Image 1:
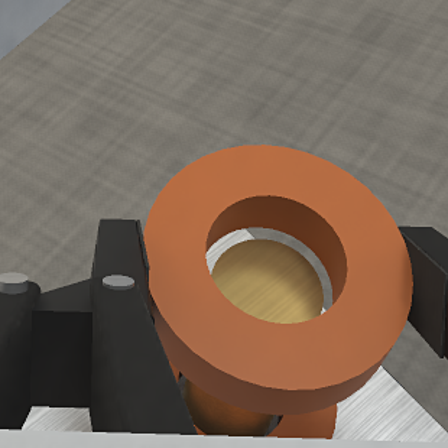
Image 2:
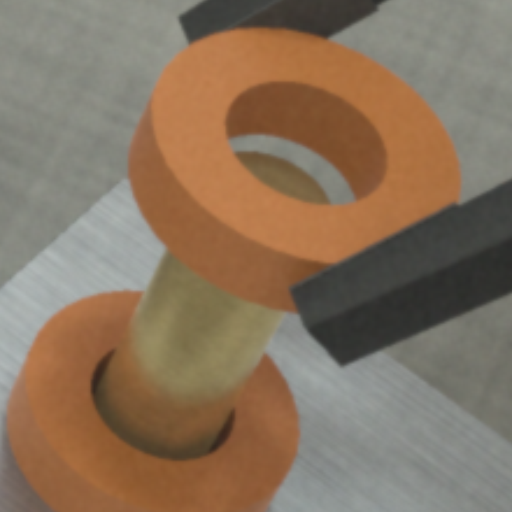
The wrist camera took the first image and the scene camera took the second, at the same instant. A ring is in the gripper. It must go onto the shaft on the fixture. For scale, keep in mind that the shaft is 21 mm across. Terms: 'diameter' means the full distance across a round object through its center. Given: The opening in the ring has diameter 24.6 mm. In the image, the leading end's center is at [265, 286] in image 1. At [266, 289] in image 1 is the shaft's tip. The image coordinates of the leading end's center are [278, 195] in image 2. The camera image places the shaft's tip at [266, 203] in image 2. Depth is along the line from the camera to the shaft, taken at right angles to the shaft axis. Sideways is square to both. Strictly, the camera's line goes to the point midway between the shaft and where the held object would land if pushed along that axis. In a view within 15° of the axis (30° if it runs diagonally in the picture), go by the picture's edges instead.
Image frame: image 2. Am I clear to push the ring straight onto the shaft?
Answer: Yes. It's lined up and straight, so push it straight on.
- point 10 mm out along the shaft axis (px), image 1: [275, 264]
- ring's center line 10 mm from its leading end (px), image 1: [274, 261]
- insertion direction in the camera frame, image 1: [0.01, 0.65, 0.76]
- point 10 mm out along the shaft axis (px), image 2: [289, 159]
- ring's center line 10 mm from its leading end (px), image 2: [301, 151]
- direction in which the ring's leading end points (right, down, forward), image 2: [-0.14, 0.62, 0.77]
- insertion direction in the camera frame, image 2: [-0.14, 0.61, 0.78]
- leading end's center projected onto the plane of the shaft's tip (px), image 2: [272, 206]
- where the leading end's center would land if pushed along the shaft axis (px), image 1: [263, 293]
